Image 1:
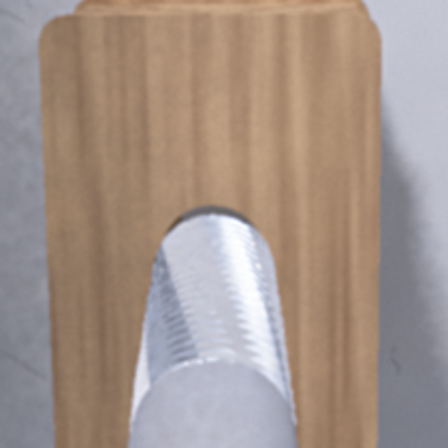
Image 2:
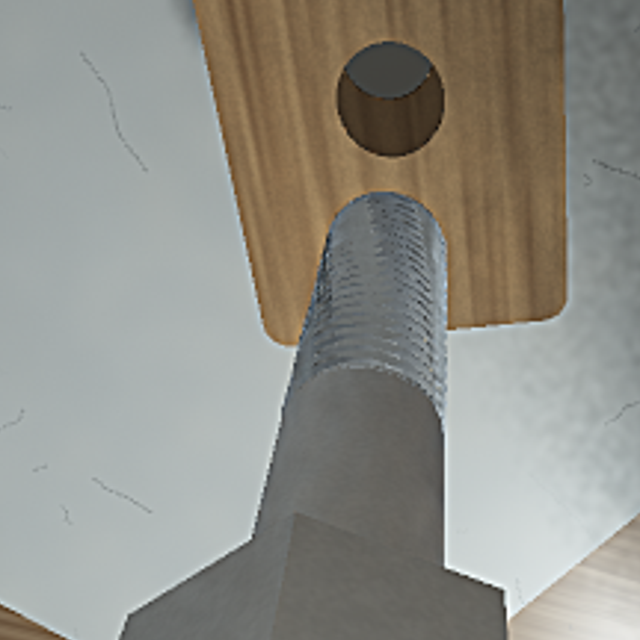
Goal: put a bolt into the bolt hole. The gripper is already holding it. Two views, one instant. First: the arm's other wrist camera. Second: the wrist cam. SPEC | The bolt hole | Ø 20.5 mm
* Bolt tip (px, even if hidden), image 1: [213, 270]
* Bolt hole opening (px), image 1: [212, 255]
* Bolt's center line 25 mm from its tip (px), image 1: [213, 326]
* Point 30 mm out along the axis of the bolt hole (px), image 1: [202, 304]
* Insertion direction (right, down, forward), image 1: [0.06, -0.21, 0.98]
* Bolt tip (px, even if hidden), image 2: [386, 249]
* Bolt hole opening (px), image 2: [390, 101]
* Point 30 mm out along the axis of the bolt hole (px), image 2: [394, 151]
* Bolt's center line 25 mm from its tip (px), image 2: [378, 313]
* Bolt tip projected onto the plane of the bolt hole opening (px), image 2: [382, 160]
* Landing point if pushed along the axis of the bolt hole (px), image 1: [227, 203]
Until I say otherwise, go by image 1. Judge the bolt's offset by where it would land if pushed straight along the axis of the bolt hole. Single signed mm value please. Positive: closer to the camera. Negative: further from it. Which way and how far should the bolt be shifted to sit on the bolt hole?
-11
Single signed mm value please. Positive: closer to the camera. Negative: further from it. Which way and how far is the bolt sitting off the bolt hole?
11
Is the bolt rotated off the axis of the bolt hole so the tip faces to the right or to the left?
Left
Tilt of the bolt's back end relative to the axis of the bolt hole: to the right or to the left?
Right
